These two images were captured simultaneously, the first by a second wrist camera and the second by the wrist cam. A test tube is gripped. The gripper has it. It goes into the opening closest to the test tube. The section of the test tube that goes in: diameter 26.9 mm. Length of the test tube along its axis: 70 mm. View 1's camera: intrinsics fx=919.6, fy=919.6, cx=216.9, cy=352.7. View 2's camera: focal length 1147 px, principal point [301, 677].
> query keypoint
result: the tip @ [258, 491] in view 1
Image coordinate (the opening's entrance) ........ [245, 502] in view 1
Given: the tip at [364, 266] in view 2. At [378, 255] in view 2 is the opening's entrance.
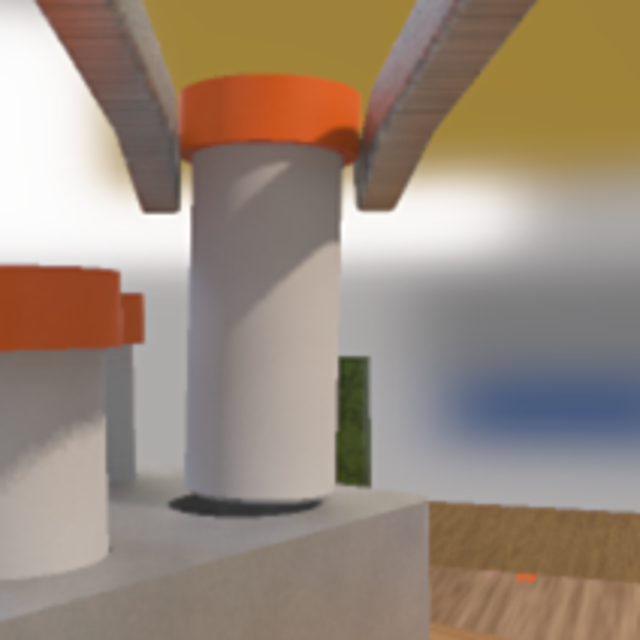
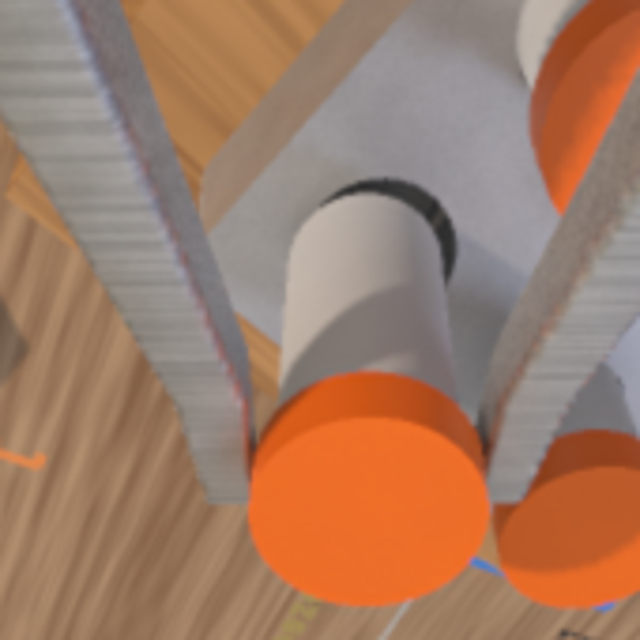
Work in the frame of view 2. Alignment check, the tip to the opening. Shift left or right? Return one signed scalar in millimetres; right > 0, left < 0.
3

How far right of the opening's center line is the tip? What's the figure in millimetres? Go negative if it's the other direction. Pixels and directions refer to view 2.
-3

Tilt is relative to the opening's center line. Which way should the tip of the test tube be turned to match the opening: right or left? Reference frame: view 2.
Left

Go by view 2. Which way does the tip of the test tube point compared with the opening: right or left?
Right

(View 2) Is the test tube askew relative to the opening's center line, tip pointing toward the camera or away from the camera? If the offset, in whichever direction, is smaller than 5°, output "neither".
neither
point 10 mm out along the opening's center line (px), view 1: [243, 446]
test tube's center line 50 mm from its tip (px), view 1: [266, 212]
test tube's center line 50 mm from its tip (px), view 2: [367, 431]
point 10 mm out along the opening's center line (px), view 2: [382, 283]
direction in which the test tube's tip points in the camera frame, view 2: [0.03, -0.73, 0.68]
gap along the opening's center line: 2 mm
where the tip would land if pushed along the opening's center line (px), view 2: [364, 262]
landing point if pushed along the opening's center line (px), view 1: [258, 500]
